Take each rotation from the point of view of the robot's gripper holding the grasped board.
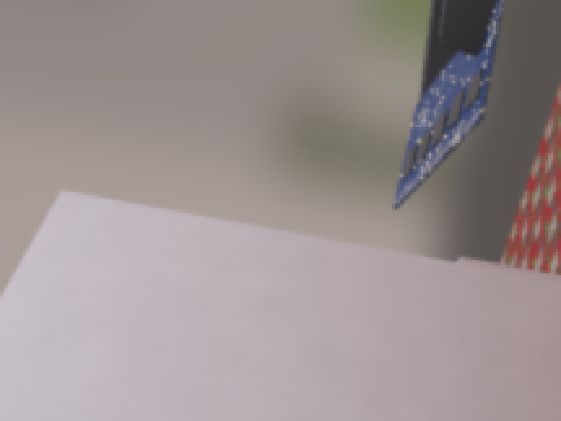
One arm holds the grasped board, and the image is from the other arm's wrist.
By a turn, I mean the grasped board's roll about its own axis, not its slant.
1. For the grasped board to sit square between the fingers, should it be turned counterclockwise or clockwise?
clockwise

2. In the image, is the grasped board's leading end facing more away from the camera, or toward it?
toward
